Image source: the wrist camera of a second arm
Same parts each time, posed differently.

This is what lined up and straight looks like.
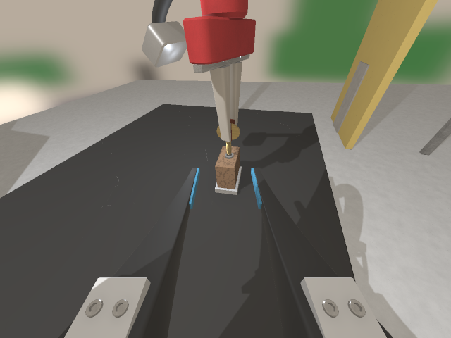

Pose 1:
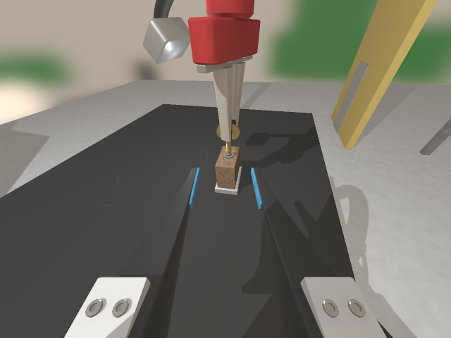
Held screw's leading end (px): (229, 153)
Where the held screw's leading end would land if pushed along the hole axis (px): (229, 154)
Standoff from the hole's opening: 2.7 mm

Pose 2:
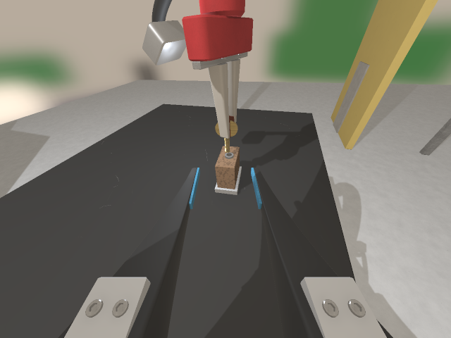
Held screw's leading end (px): (227, 151)
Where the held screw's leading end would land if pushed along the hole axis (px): (227, 154)
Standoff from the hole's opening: 4.4 mm

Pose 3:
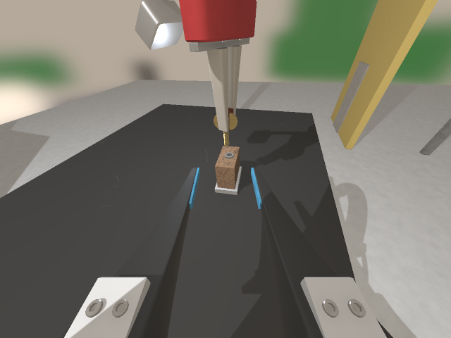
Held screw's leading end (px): (226, 144)
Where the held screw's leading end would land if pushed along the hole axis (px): (227, 154)
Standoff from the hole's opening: 17.4 mm

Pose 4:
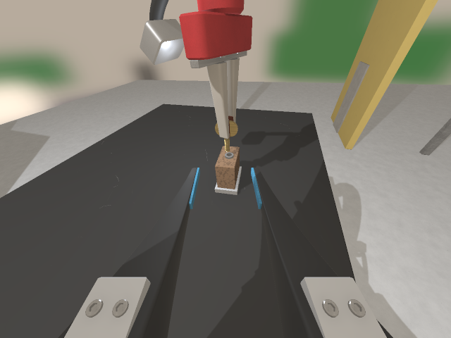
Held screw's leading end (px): (227, 150)
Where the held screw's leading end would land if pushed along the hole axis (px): (227, 153)
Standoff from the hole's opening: 5.6 mm

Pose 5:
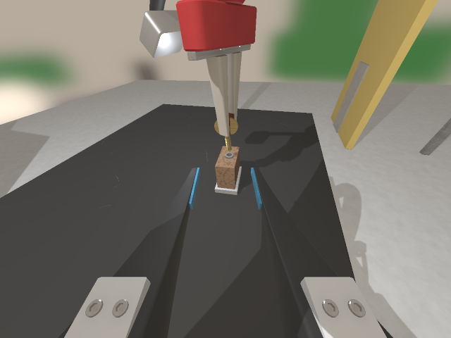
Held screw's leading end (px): (229, 149)
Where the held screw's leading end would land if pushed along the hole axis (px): (229, 155)
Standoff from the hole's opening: 11.8 mm

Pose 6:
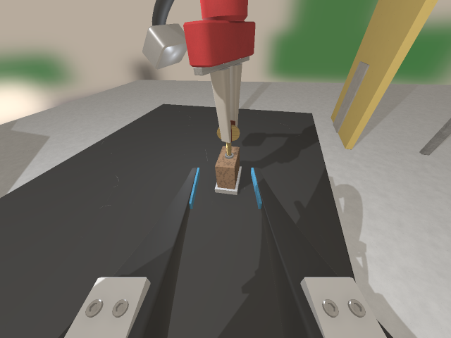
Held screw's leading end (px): (229, 154)
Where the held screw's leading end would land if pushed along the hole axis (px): (229, 154)
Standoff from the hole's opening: 0.8 mm

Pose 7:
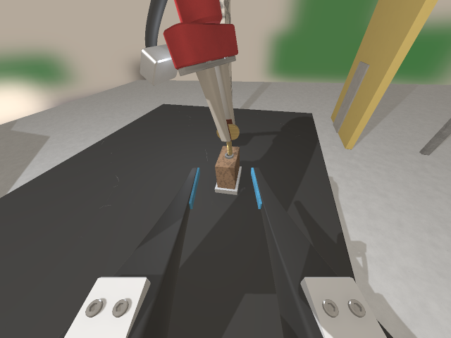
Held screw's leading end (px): (230, 153)
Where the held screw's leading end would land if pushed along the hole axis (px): (230, 154)
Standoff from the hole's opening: 1.3 mm
